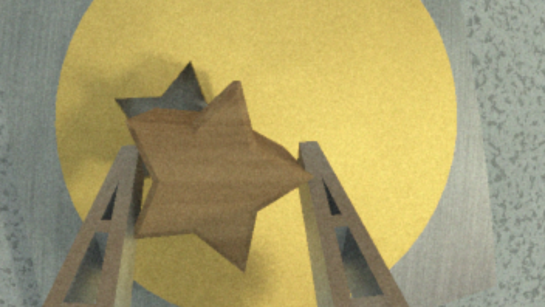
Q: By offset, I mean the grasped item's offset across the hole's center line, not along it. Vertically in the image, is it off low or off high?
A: Low

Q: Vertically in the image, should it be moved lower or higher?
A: Higher

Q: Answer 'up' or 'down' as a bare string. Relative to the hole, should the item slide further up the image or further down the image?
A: up

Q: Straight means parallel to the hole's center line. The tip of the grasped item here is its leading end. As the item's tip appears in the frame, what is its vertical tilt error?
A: Tip tilted up

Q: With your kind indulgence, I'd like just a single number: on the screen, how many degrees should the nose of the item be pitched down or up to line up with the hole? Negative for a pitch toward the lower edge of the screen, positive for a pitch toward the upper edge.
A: -2°

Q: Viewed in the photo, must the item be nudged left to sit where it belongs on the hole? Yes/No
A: Yes

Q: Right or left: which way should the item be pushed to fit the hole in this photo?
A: It should be pushed to the left.

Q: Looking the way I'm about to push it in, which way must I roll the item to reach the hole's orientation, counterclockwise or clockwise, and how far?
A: Counterclockwise, 8°.

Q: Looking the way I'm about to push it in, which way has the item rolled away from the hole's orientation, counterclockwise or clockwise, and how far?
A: Clockwise, 8°.

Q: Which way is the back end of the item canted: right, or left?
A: It's canted left.

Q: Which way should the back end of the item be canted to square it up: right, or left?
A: It should be canted right.
